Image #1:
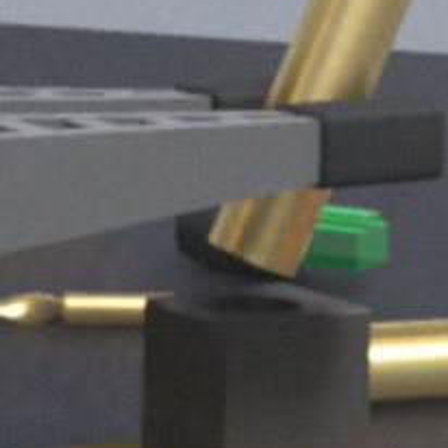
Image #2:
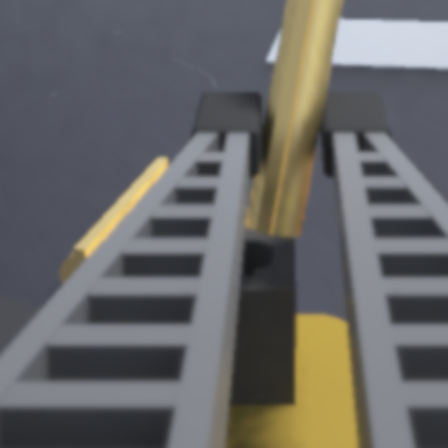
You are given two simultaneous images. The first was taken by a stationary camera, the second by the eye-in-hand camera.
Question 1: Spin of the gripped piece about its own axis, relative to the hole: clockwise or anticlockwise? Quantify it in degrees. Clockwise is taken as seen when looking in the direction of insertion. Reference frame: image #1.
clockwise, 17°
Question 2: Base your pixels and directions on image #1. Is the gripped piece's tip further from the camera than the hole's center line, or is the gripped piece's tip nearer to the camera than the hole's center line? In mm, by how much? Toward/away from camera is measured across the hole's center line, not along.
nearer, 5.9 mm
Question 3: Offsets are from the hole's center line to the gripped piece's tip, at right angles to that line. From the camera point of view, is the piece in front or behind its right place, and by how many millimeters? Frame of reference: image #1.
In front, 5.9 mm
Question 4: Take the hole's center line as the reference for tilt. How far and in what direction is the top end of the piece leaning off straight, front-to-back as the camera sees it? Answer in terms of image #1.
2° away from the camera
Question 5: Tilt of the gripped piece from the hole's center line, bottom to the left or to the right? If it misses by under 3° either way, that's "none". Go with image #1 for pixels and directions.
left
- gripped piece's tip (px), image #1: (258, 259)
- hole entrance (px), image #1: (257, 302)
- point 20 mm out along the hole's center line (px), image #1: (261, 127)
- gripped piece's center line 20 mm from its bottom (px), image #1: (328, 92)
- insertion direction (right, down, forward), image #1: [-0.02, 1.00, 0.08]
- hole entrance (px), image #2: (243, 254)
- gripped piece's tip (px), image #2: (272, 229)
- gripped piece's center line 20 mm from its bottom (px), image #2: (296, 102)
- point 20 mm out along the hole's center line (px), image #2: (241, 137)
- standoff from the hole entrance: 6.1 mm
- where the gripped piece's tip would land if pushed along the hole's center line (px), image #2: (273, 265)
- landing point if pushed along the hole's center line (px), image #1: (256, 313)
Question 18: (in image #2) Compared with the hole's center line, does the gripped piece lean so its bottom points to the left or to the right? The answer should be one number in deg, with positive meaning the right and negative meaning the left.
-11
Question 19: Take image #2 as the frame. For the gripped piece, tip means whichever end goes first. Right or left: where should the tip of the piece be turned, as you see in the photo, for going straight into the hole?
right
